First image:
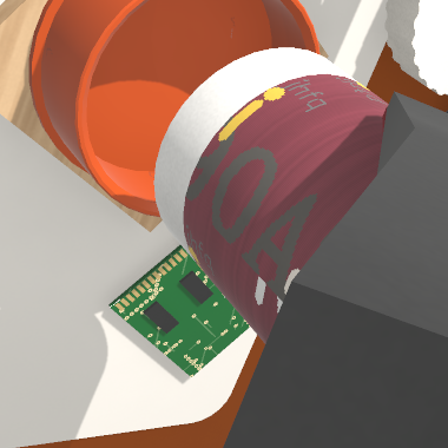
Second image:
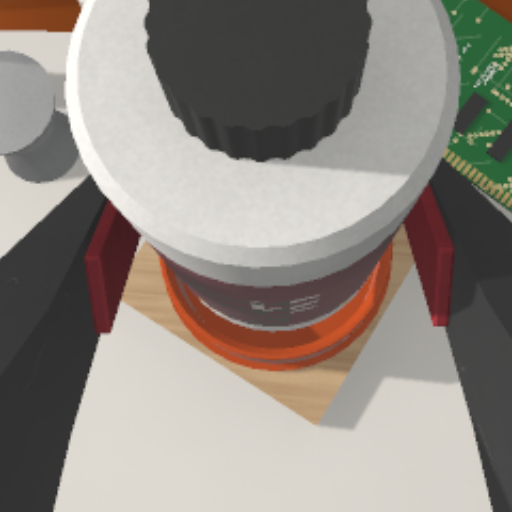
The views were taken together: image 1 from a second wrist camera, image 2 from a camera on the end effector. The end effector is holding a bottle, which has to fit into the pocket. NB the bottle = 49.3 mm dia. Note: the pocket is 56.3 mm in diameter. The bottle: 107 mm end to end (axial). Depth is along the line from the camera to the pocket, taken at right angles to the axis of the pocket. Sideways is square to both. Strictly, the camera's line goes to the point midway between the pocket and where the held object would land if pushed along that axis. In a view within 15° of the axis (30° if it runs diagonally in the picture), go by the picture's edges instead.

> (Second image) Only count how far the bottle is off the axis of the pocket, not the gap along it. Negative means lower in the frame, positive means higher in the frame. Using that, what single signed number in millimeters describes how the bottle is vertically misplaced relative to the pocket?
-1.3 mm
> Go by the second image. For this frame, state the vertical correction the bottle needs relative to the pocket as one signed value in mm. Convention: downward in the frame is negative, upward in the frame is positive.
+1.3 mm
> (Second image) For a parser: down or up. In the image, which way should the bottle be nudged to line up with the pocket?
up
